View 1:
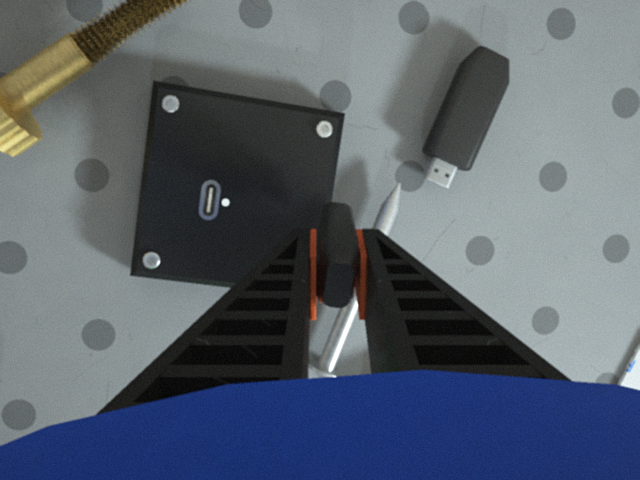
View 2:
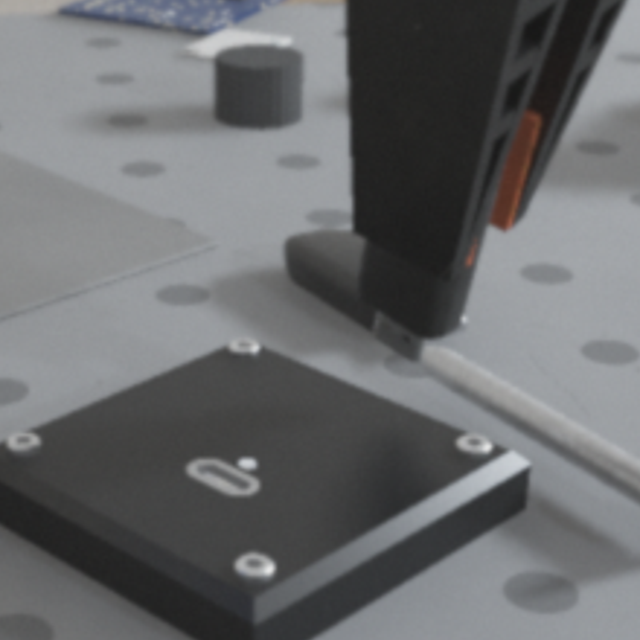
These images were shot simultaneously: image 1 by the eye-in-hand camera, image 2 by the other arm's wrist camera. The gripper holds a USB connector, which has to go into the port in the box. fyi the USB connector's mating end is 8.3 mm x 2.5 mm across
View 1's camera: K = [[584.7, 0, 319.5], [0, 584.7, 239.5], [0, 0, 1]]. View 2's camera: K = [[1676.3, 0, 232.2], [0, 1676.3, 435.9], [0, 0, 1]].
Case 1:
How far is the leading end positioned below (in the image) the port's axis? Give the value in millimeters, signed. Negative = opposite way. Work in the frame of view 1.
+5
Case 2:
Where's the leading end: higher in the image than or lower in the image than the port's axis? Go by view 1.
lower
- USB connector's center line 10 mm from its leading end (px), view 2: x=411, y=290
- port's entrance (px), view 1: x=209, y=200
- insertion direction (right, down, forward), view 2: [0.00, 0.88, 0.48]
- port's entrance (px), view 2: x=223, y=477
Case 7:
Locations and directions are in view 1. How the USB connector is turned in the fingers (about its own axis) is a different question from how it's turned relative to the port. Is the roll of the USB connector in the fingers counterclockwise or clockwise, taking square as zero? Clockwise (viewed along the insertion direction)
clockwise
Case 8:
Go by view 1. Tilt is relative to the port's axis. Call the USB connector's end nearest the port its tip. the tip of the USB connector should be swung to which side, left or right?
left
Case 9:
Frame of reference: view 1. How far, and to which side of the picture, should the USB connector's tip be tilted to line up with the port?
8° to the left
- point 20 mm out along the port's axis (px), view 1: x=205, y=204
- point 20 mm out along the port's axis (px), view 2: x=223, y=335
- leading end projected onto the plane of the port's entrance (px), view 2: x=394, y=394
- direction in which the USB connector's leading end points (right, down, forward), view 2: [-0.12, 0.73, 0.67]
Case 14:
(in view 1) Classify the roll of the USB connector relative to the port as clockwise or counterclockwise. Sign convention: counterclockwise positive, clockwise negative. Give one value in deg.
+2
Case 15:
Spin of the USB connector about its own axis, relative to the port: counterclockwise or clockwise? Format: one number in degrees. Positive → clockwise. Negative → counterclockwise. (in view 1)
-2
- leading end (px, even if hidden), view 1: x=333, y=221
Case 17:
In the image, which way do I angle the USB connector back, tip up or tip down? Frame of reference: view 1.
Tip down
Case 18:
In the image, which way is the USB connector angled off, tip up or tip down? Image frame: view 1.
Tip up
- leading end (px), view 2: x=397, y=347
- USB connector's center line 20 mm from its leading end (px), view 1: x=335, y=248
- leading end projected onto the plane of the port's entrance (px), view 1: x=329, y=218
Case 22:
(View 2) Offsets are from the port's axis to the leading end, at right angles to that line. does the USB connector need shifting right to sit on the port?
no
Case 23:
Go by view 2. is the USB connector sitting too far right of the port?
yes
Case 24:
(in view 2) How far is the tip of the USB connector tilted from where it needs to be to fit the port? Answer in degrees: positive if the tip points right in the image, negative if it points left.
-7°
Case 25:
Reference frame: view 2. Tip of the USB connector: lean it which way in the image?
Right
